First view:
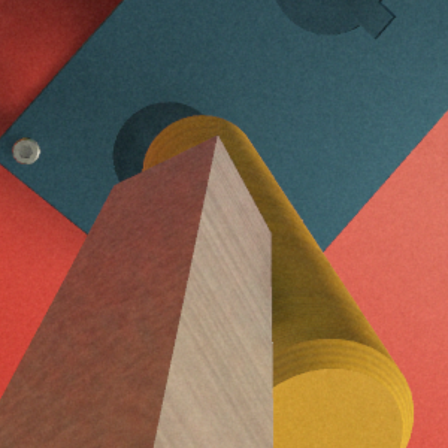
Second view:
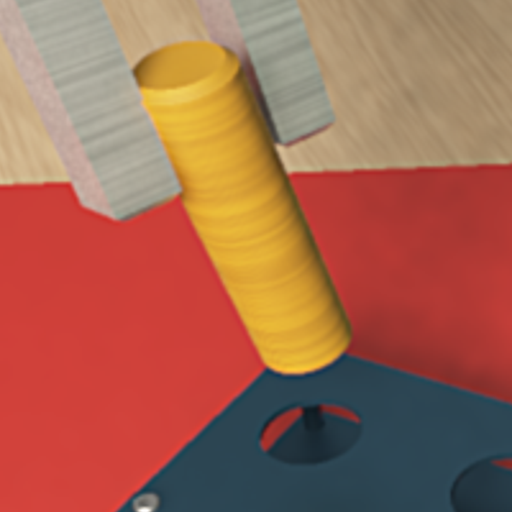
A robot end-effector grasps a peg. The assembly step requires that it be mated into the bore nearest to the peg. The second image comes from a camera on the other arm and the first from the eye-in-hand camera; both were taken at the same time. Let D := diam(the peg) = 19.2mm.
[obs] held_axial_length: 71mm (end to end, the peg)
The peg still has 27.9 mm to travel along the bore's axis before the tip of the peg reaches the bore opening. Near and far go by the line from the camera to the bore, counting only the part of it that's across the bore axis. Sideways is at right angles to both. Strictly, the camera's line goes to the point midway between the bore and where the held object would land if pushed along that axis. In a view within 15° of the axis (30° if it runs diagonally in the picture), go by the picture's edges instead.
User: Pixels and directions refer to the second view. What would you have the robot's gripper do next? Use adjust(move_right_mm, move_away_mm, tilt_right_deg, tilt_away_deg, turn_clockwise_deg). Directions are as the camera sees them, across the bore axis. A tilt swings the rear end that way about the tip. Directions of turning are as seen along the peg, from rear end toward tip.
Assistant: adjust(-2.5, 3.3, 11, 3, 0)
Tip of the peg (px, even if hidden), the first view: [198, 166]
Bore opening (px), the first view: [168, 156]
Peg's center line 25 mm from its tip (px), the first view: [224, 227]
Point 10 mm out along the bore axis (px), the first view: [171, 164]
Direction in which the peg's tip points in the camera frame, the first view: [-0.20, -0.31, 0.93]
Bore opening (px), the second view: [312, 431]
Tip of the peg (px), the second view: [309, 345]
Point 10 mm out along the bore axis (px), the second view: [306, 399]
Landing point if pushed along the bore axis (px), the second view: [325, 438]
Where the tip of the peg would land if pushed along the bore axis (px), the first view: [185, 144]
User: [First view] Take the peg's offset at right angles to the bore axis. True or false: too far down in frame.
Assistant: False
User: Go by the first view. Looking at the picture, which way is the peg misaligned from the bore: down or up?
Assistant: Up
